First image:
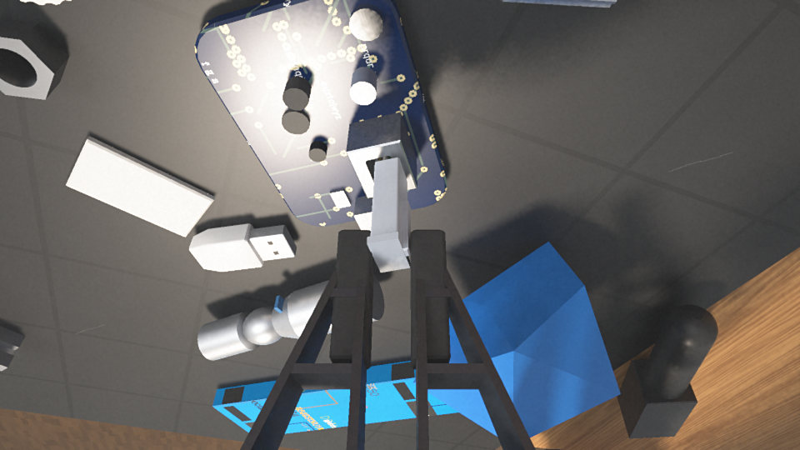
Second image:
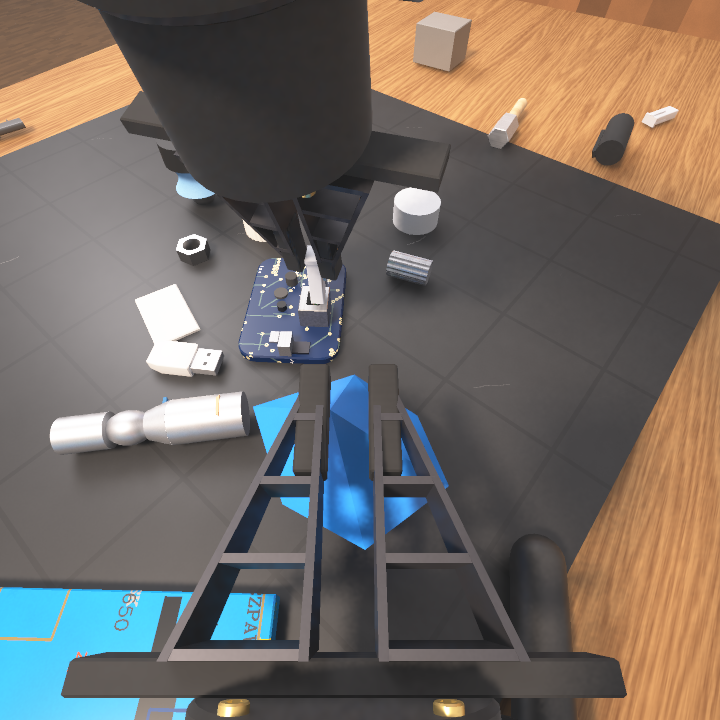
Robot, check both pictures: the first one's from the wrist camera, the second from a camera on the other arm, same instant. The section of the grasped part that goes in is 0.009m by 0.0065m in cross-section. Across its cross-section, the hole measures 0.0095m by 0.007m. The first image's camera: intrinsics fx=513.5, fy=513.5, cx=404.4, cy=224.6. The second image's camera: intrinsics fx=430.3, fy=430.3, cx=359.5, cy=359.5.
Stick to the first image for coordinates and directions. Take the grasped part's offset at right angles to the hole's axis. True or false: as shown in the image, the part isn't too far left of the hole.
True
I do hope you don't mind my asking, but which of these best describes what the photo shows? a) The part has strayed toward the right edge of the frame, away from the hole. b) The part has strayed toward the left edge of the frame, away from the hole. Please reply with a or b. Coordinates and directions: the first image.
a
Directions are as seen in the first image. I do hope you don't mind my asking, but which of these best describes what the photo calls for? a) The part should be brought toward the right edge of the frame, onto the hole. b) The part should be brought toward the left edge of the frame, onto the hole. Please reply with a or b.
b
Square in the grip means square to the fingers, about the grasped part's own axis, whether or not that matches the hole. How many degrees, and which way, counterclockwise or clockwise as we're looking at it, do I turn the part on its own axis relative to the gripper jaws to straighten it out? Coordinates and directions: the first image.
15 degrees clockwise
